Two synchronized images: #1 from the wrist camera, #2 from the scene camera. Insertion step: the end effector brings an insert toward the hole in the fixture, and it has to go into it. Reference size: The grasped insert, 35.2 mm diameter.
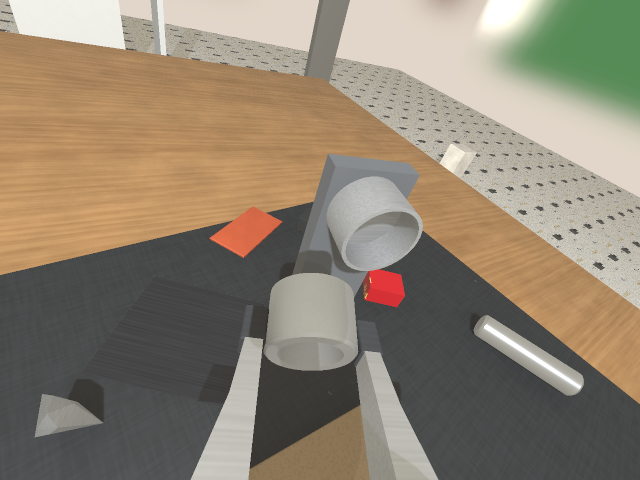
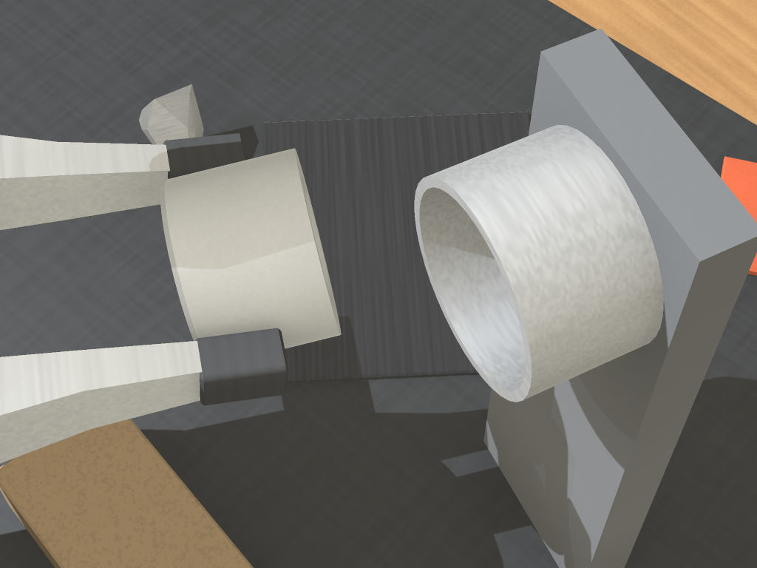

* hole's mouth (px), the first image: (382, 242)
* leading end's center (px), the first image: (312, 296)
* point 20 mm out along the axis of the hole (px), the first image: (402, 276)
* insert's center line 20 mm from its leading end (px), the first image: (311, 342)
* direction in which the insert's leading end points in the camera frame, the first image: [0.00, -0.75, 0.67]
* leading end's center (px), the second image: (318, 241)
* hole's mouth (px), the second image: (469, 290)
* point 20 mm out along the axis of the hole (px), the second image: (358, 337)
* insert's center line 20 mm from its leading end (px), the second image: (212, 267)
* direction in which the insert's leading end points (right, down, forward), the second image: [0.97, -0.24, 0.01]
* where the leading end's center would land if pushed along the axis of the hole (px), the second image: (380, 216)
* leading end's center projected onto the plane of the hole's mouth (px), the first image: (305, 274)

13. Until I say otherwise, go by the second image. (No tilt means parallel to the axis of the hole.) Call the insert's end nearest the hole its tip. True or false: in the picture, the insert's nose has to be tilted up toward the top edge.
True

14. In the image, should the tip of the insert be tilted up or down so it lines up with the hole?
up

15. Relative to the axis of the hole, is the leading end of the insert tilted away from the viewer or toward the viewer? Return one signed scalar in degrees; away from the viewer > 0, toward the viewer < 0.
-14

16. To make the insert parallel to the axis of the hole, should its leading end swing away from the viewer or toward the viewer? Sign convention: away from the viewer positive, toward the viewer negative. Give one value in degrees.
14

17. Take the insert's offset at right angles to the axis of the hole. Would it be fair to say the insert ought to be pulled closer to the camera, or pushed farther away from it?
pulled

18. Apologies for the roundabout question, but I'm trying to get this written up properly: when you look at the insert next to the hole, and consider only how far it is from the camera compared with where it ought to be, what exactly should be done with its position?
Move it closer to the camera

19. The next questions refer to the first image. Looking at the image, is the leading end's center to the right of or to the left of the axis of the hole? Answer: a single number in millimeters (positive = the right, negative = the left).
-38.0

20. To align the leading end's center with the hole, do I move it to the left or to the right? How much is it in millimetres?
right, 38.0 mm
